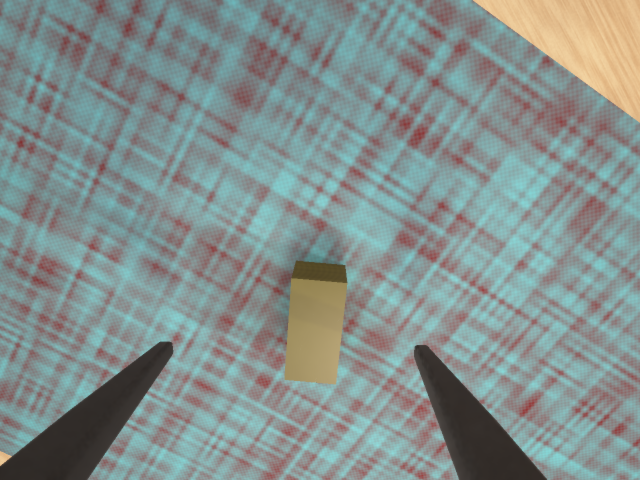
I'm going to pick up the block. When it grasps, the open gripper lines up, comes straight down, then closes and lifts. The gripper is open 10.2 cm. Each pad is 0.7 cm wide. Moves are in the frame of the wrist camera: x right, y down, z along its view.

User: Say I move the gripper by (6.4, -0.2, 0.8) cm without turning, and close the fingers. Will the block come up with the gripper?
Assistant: No
